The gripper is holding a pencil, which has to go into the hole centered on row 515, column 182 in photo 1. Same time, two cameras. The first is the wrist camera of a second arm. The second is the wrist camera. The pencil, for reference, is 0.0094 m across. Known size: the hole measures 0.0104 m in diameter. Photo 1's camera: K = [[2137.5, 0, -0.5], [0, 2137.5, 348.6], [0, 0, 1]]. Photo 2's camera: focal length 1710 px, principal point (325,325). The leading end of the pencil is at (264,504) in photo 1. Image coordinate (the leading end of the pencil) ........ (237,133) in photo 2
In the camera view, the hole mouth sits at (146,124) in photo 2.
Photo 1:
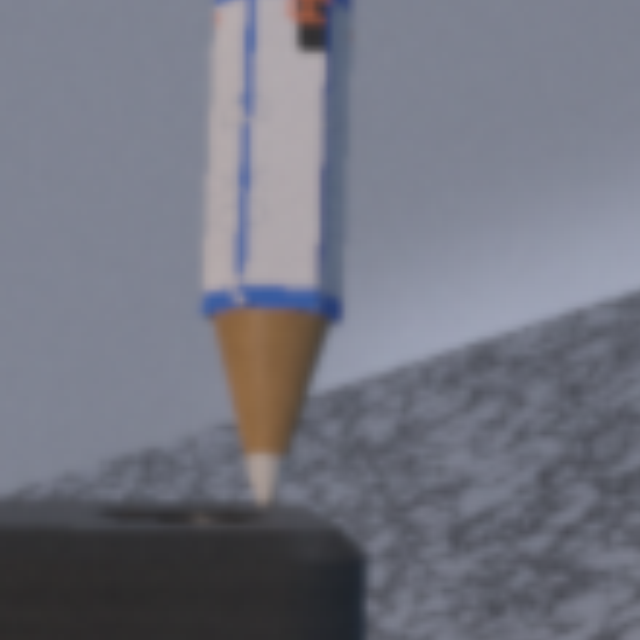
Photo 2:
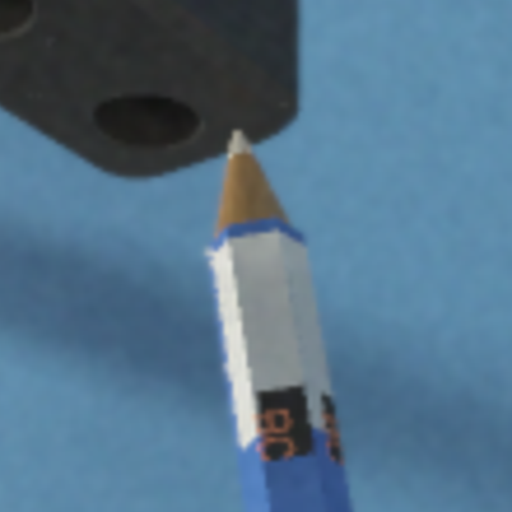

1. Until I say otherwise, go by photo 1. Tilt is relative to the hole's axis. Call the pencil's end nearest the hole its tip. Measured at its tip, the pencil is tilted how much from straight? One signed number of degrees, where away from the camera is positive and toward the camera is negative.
-10°

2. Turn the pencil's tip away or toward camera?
away

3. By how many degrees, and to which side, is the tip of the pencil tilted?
2° to the left

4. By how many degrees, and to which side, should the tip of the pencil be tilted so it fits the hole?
2° to the right

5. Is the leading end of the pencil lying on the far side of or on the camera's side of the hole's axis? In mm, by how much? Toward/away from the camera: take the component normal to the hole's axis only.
far side, 7.3 mm

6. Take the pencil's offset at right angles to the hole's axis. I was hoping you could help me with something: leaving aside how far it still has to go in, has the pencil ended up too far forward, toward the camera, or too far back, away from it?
back

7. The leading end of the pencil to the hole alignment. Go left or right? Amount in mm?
left, 5.2 mm

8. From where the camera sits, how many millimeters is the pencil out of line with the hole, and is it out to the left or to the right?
5.2 mm, to the right
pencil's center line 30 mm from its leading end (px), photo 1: (281,66)
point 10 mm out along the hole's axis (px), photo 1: (185,356)
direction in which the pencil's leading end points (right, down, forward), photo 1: [-0.06, 0.99, -0.16]
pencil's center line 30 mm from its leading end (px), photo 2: (281,407)
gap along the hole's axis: 0.2 mm
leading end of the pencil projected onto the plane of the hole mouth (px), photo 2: (237,131)
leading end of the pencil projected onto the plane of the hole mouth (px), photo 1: (264,507)

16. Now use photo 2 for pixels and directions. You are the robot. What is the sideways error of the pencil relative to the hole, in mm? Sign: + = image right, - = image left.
+9.0 mm

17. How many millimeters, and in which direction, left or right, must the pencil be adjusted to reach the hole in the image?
9.0 mm, left
